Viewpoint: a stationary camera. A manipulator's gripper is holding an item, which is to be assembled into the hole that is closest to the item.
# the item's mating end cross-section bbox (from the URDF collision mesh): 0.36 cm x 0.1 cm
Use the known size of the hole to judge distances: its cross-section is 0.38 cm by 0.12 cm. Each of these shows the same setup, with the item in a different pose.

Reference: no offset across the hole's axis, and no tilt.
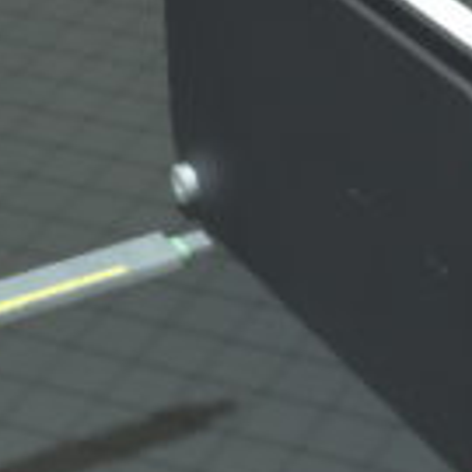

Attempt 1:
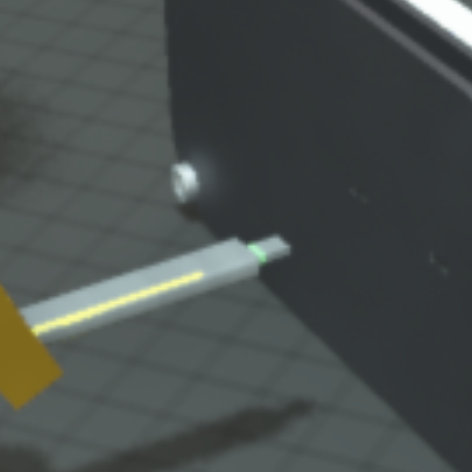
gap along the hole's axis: 14.3 mm

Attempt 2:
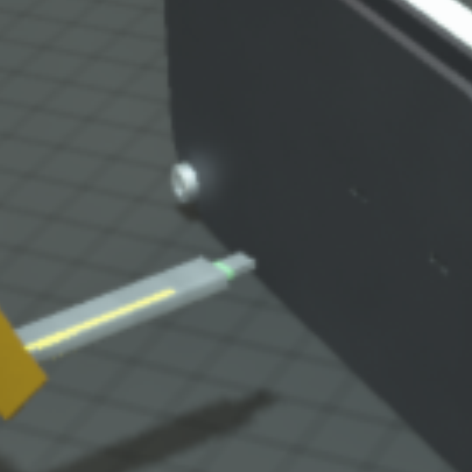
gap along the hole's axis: 16.9 mm
